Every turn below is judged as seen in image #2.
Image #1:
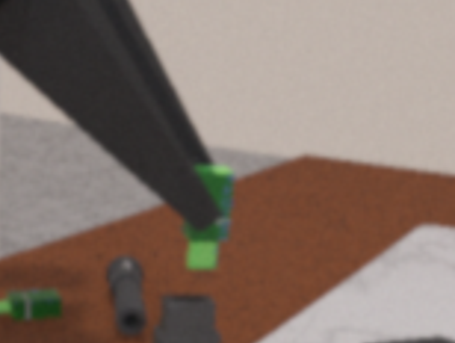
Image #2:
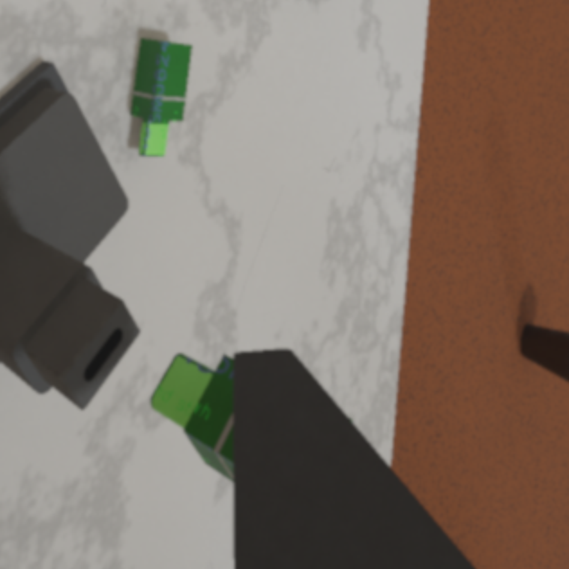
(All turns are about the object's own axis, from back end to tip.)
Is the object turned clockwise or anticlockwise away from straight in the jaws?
Anticlockwise
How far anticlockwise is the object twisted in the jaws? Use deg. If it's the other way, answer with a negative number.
+29
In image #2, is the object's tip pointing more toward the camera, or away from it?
Away
